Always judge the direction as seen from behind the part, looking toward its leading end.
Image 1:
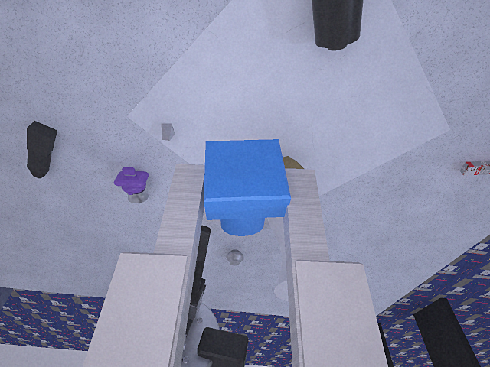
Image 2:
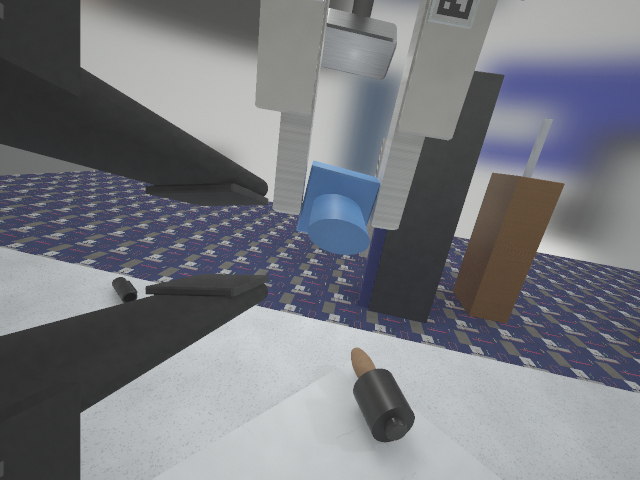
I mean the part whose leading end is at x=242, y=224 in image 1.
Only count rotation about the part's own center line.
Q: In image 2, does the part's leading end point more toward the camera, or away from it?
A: toward
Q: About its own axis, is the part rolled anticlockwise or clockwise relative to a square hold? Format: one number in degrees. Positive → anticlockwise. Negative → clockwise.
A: 6
